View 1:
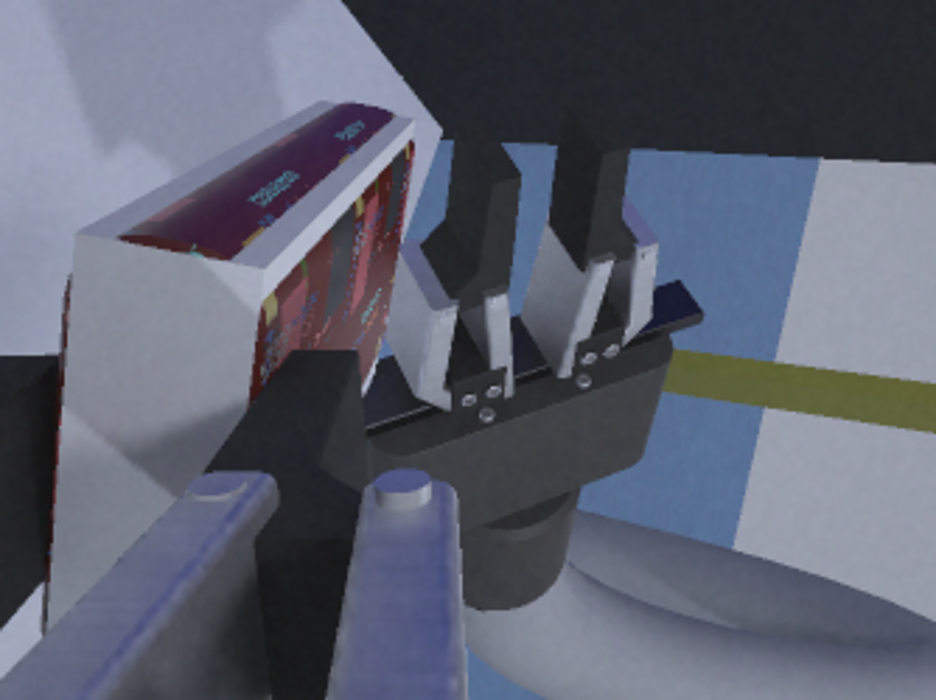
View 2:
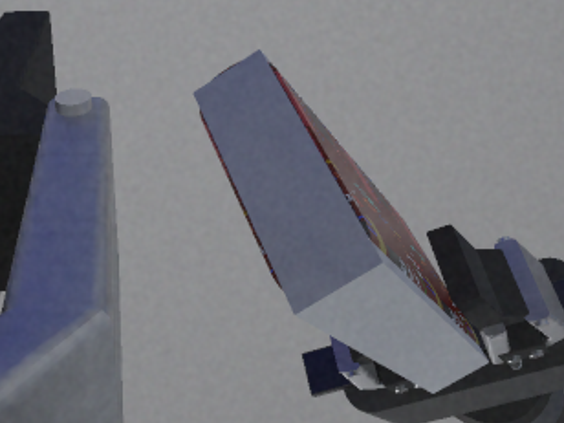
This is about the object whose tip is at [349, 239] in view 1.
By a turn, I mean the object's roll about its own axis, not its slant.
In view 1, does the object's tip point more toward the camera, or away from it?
away
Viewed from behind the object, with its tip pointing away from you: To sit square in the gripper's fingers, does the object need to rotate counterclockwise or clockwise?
counterclockwise
